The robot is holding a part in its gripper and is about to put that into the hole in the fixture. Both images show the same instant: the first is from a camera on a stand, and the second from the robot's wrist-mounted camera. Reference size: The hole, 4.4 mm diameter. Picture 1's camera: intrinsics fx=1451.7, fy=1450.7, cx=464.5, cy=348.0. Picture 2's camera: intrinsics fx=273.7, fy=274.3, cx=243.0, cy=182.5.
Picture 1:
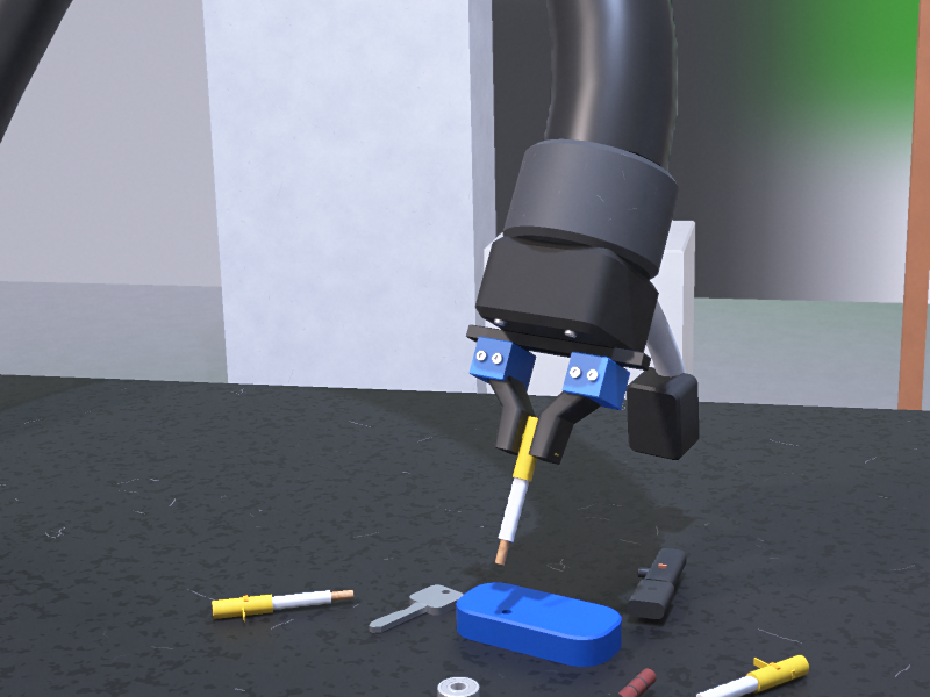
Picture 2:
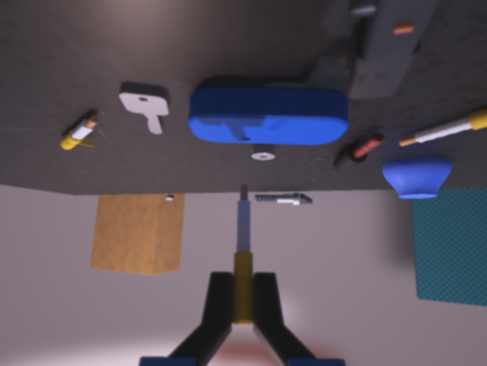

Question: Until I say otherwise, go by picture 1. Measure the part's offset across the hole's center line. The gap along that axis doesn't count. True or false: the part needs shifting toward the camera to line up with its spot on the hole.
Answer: False
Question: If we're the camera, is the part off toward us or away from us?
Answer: toward us
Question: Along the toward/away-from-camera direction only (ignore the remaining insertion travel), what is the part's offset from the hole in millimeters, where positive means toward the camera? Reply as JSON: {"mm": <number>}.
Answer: {"mm": 3.9}
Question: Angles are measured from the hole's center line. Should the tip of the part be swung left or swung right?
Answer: It should be swung right.
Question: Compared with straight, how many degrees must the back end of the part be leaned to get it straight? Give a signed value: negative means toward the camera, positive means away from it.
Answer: -24°
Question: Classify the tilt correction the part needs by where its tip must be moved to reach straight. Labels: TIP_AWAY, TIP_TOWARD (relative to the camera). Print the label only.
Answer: TIP_AWAY
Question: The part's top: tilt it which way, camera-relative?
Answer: Toward the camera.
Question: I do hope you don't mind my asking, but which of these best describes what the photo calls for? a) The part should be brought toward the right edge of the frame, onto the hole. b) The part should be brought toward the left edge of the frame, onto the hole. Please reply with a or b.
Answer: a
